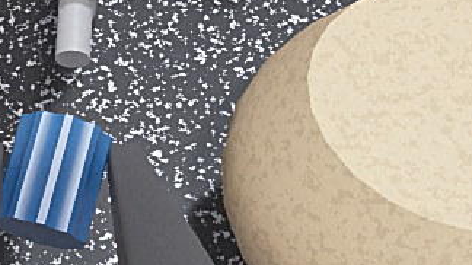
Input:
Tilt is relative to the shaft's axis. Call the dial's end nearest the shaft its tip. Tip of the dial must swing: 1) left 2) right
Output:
1
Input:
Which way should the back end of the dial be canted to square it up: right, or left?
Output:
It should be canted right.
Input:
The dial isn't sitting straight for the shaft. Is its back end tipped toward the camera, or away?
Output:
Away
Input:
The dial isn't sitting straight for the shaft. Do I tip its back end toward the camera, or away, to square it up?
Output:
Toward
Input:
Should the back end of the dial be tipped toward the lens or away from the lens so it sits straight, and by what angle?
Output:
Toward the lens, 6°
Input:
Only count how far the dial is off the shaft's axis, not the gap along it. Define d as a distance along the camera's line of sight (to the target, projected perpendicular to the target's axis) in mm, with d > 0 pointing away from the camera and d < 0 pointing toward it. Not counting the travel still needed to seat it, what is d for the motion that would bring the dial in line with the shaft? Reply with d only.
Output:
-3.6
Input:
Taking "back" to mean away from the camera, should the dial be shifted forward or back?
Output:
forward
